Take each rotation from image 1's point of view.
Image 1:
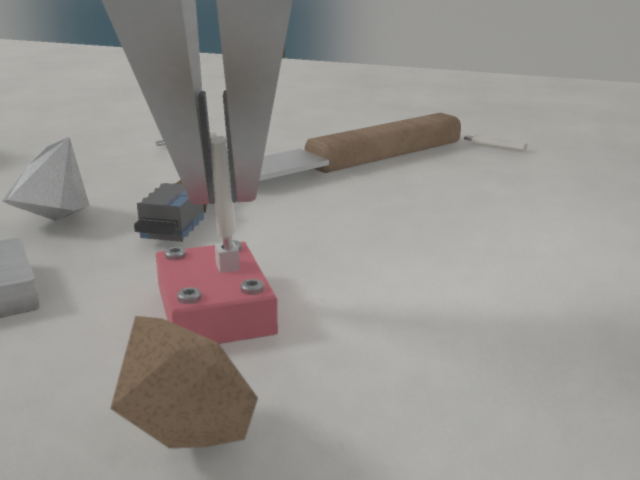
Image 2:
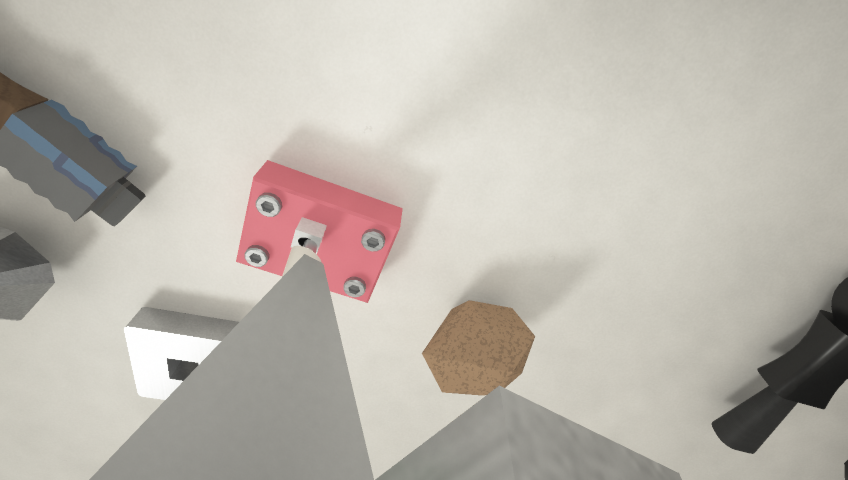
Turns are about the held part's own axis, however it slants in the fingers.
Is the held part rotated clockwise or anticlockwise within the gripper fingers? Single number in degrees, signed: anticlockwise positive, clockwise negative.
-11

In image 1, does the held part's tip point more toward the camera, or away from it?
away
